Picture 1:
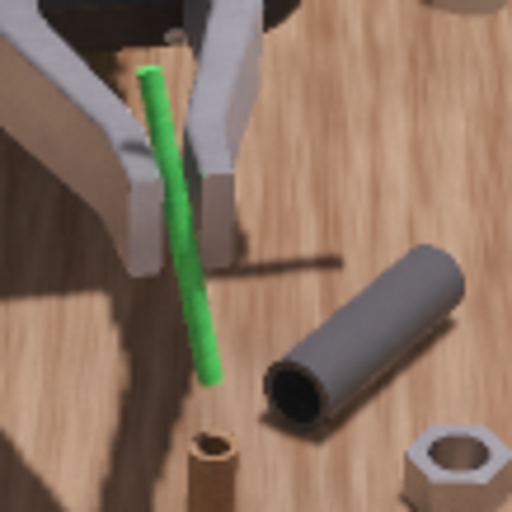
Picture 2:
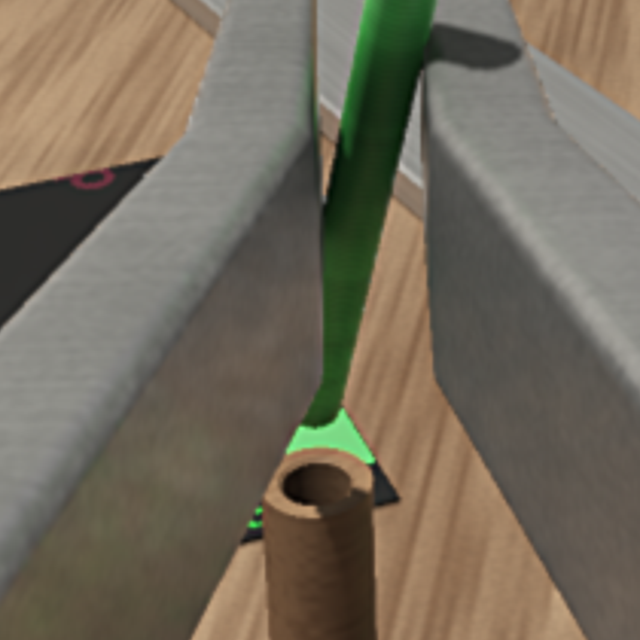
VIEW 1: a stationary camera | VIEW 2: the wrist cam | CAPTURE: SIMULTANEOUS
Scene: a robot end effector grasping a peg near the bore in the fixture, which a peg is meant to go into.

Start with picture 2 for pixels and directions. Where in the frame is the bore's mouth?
(316, 481)
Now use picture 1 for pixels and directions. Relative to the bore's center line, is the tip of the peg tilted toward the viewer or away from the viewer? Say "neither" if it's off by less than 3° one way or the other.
toward
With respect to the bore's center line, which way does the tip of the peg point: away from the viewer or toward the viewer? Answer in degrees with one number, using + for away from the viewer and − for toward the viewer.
-18.3
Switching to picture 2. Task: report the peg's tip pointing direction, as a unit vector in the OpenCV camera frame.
[-0.16, 0.72, 0.67]
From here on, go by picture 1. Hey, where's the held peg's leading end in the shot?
(211, 382)
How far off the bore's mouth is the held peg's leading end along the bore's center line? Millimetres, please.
11 mm
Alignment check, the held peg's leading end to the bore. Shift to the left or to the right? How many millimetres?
right, 1 mm
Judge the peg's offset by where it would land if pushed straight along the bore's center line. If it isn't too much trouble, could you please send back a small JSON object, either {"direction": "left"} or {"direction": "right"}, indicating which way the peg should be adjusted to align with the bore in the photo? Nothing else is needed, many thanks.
{"direction": "right"}
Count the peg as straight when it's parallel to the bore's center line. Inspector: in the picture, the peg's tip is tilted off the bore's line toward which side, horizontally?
Right
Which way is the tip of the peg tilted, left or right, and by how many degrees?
Right, 13.3 degrees
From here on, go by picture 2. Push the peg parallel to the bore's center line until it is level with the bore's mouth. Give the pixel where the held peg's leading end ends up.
(317, 514)
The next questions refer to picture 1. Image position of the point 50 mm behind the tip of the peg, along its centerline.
(160, 128)
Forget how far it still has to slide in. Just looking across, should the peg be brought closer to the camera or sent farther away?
closer
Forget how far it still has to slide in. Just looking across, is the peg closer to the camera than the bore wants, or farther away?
farther away
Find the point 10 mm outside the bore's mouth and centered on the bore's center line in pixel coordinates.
(216, 401)
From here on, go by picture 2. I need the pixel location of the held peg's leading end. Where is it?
(312, 404)
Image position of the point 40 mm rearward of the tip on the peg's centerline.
(384, 77)
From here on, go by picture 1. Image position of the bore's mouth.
(214, 445)
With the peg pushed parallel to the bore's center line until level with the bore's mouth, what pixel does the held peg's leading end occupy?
(209, 431)
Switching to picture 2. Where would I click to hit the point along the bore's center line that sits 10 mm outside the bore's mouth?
(312, 384)
